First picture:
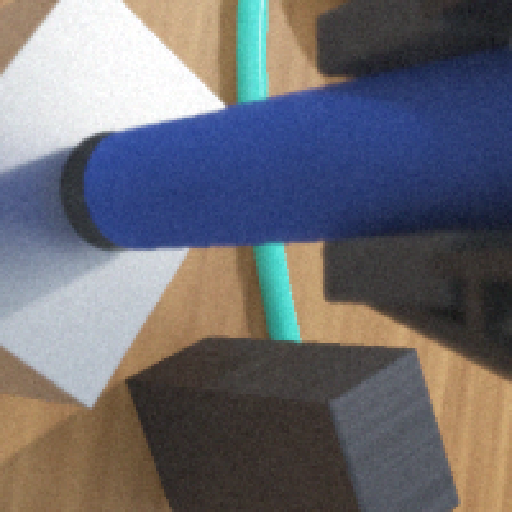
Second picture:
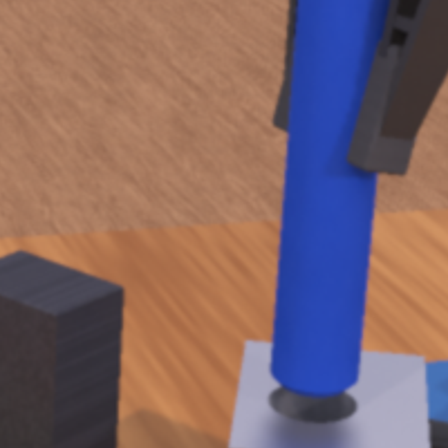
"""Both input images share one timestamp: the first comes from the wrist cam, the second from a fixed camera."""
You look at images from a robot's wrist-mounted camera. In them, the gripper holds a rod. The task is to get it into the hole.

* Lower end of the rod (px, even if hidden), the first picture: (133, 189)
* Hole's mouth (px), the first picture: (116, 191)
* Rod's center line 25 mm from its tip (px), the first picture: (239, 176)
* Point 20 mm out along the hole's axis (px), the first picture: (195, 180)
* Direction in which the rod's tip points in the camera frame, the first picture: [-0.68, 0.04, 0.73]
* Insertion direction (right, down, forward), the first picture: [-0.68, 0.04, 0.73]
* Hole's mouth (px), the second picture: (312, 402)
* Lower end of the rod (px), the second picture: (313, 382)
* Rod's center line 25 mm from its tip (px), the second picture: (323, 263)
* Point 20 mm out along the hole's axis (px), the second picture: (320, 309)
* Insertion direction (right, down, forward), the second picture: [-0.06, 0.94, 0.35]
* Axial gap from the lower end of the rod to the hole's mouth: 4.4 mm
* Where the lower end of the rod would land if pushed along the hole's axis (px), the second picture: (311, 402)
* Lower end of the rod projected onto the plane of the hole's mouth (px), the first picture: (117, 191)
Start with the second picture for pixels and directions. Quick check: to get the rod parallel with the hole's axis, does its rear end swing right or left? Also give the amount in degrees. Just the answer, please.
0.1° right
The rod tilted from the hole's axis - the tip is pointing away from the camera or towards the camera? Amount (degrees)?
0.0°
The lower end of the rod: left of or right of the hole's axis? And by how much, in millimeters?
0.1 mm left
